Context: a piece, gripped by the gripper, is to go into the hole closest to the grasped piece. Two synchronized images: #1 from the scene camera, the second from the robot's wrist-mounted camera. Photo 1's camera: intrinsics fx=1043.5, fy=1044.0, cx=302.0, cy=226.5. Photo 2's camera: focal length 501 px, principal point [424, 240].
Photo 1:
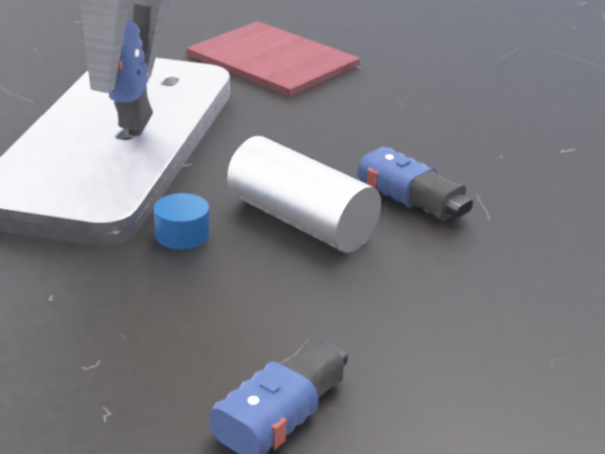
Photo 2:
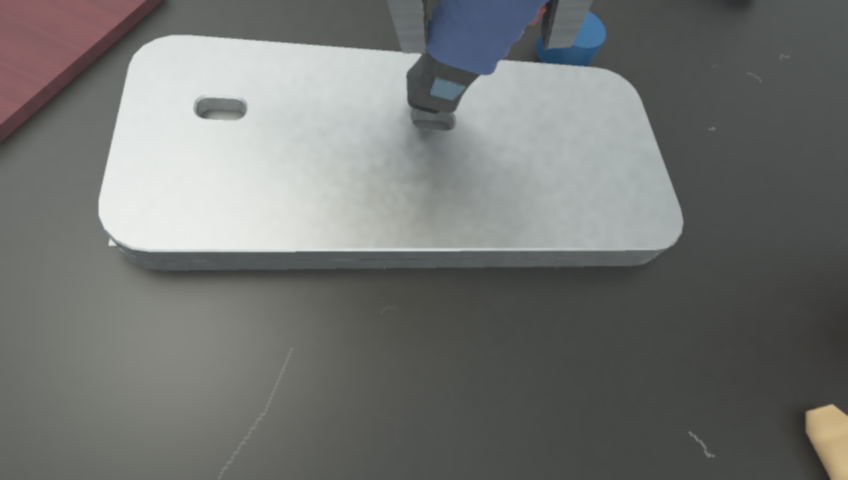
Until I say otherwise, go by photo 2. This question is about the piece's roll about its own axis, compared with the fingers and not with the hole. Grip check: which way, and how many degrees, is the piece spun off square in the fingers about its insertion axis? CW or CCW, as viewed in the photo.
CCW 3.2°
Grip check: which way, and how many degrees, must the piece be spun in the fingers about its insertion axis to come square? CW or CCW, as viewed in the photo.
CW 3.2°
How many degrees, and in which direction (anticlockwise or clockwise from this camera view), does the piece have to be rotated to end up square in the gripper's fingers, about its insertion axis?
3.2°, clockwise
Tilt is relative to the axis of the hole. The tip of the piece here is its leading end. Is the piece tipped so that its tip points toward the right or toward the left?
Its tip points toward the left.
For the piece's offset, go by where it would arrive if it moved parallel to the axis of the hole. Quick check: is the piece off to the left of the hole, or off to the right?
It's off to the left.
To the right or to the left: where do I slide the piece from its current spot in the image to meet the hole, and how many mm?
To the right, 3.5 mm
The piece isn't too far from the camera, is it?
Yes, it is.
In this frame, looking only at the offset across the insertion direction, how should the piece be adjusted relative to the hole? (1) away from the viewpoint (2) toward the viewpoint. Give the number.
2
